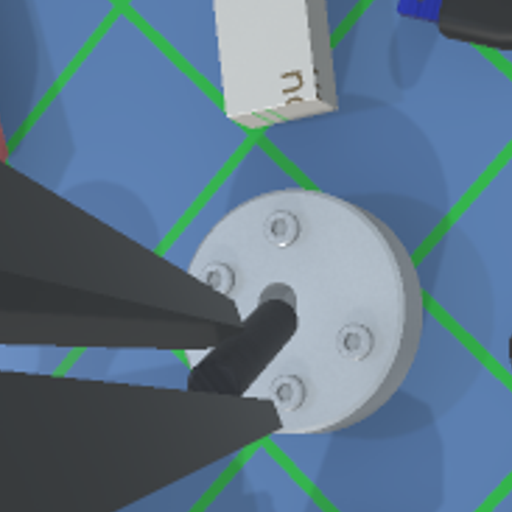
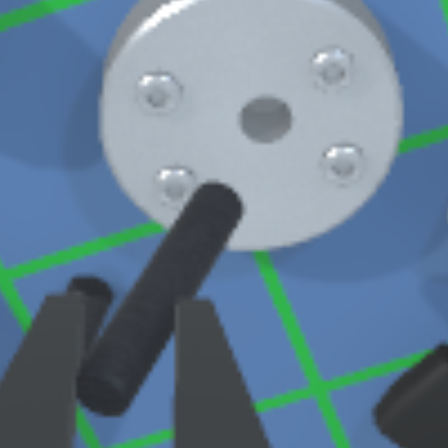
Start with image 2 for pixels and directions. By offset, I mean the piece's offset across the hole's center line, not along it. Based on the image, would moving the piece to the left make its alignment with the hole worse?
Yes
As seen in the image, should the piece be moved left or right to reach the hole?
Right
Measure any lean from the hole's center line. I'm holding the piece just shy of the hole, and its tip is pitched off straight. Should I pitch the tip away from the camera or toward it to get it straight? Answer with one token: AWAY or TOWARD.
AWAY
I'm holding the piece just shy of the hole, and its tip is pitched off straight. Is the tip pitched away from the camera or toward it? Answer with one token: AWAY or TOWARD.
TOWARD
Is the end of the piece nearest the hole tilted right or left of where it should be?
right
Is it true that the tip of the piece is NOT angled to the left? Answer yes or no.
yes
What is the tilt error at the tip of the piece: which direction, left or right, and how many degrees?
Right, 21.0°
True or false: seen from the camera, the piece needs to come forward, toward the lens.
True
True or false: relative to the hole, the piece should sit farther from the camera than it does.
False
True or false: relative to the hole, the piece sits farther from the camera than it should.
True
